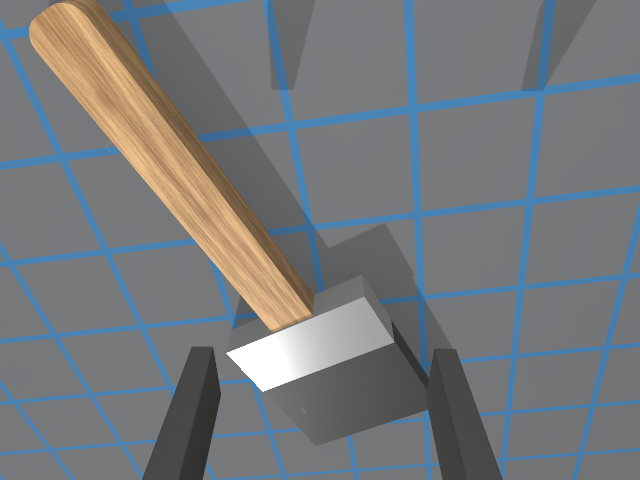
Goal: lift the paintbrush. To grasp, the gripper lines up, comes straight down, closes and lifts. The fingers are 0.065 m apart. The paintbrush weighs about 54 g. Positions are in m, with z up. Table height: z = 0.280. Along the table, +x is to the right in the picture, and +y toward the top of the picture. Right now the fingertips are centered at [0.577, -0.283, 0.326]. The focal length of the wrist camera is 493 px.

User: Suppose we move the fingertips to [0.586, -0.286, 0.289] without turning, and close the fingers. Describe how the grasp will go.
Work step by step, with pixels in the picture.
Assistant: Open fingertips: [263, 302] and [438, 304]
Their height above the table: 0.009 m
Way in: a finger hits the paintbrush at [263, 321].
Answer: A finger hits the paintbrush on the way in.

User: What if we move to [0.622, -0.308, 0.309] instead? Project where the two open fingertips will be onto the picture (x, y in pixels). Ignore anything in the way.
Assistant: [359, 383] and [539, 385]

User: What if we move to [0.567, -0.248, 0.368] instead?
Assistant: [110, 418] and [441, 421]

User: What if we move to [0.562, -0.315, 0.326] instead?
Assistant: [185, 435] and [374, 437]
